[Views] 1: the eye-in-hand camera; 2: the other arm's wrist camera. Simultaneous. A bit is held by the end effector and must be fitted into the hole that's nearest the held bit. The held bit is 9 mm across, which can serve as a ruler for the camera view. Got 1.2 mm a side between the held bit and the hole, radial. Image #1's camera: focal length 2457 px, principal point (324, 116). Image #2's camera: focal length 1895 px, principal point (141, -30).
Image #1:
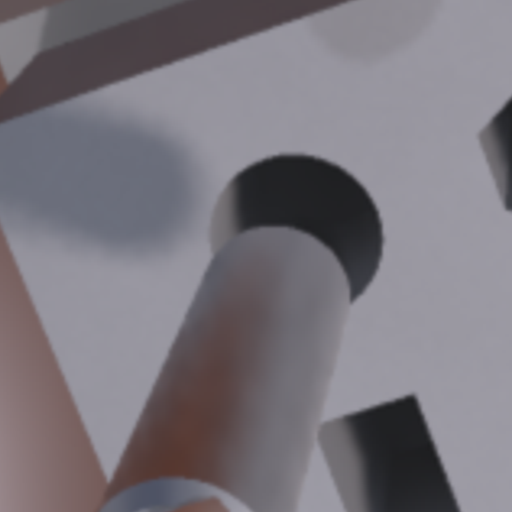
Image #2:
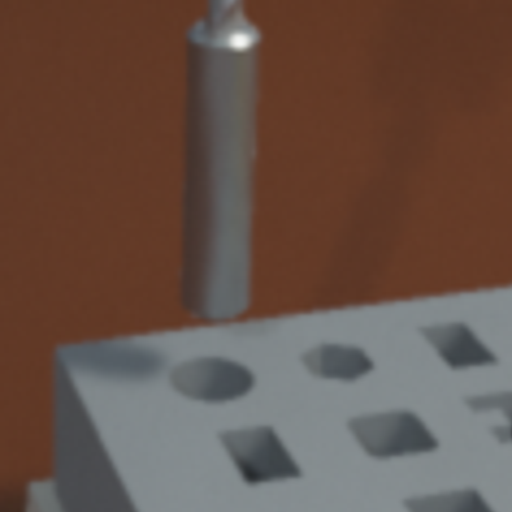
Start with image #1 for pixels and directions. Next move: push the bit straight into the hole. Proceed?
Yes. It's lined up and straight, so push it straight in.
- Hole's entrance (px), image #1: (296, 238)
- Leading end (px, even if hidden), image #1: (277, 293)
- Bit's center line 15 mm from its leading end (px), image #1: (245, 382)
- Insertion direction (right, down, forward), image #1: [0.09, -0.26, 0.96]
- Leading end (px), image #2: (214, 306)
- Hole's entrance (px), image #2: (211, 379)
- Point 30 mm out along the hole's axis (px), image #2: (219, 175)
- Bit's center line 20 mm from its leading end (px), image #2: (219, 168)
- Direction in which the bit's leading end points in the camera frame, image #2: [-0.02, 0.95, 0.32]
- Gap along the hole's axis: 10.9 mm
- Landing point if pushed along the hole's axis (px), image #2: (211, 379)
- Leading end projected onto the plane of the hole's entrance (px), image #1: (296, 238)
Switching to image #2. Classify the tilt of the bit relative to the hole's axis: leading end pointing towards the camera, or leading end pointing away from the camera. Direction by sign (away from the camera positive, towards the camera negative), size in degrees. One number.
0.0
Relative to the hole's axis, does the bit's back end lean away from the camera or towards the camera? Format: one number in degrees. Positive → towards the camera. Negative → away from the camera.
0.0
